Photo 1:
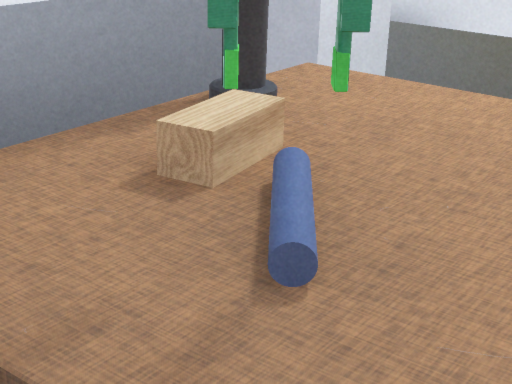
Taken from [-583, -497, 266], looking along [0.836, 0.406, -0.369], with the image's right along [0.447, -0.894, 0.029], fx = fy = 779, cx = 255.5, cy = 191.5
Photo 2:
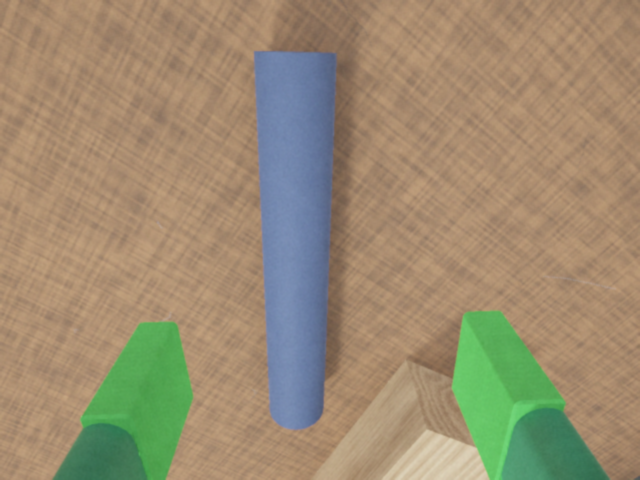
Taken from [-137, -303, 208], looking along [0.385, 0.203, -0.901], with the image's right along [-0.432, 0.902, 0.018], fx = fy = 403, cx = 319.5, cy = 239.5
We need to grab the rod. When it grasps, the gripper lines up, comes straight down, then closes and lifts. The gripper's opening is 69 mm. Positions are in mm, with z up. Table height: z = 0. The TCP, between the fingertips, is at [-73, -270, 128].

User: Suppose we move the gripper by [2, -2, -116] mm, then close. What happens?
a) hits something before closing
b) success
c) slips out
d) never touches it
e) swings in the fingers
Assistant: b

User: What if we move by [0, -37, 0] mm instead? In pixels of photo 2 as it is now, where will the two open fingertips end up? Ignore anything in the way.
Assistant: [33, 310] and [325, 301]

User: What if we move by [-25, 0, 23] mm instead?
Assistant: [192, 355] and [573, 342]
